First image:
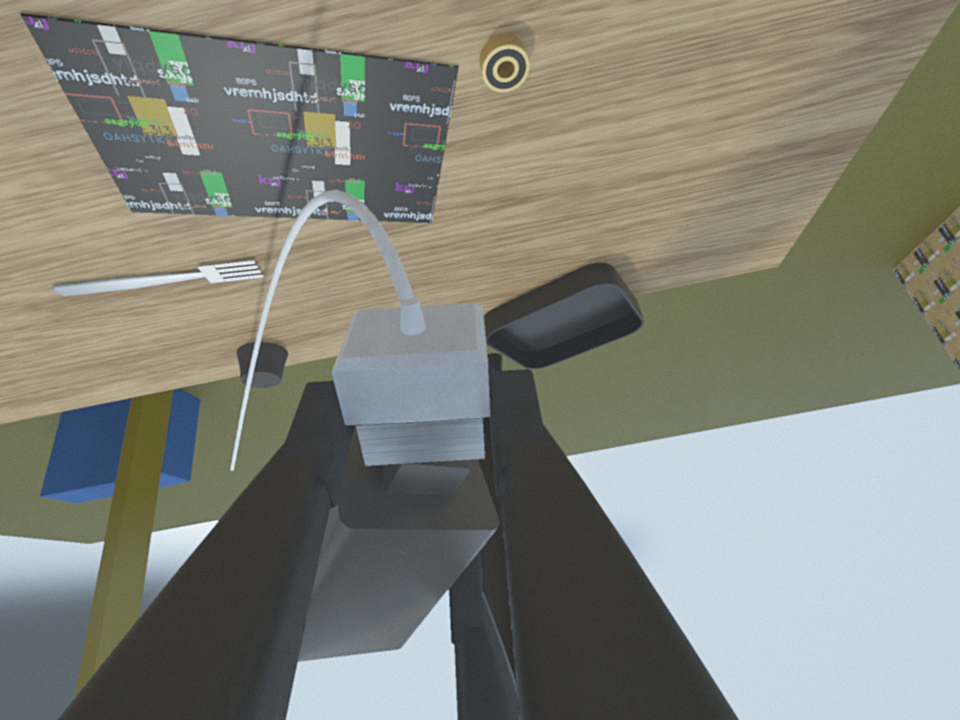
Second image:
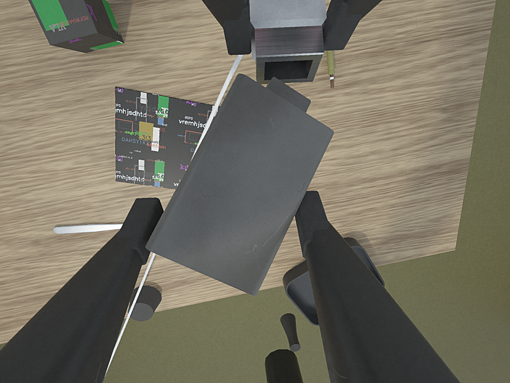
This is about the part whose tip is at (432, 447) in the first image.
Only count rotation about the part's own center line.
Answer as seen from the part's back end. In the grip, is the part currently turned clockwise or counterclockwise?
Clockwise
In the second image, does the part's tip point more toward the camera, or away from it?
Away
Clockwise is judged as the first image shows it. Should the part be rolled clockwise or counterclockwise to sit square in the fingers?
Clockwise
